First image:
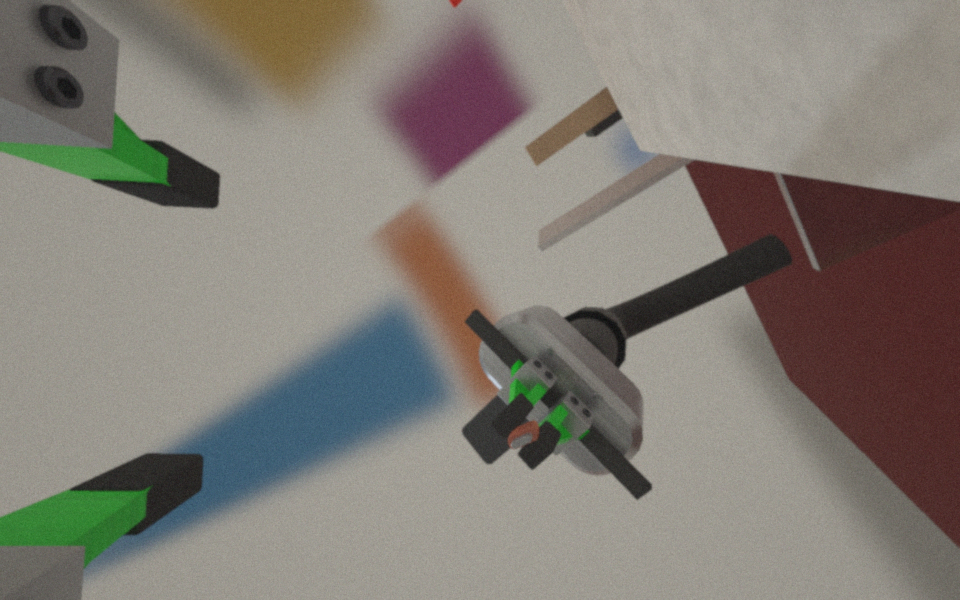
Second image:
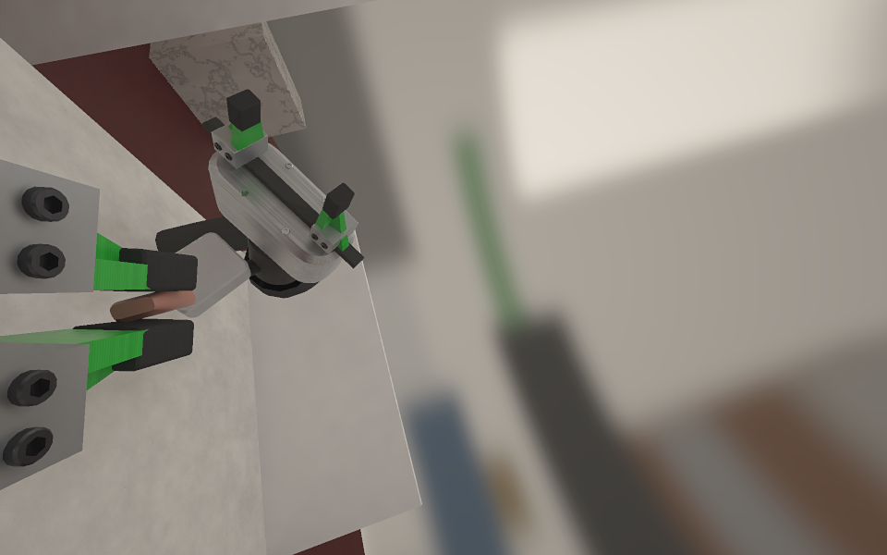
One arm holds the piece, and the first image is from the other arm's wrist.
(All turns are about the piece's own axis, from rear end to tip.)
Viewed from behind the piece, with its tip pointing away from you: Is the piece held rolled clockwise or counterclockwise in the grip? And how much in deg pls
Counterclockwise, 19.6°
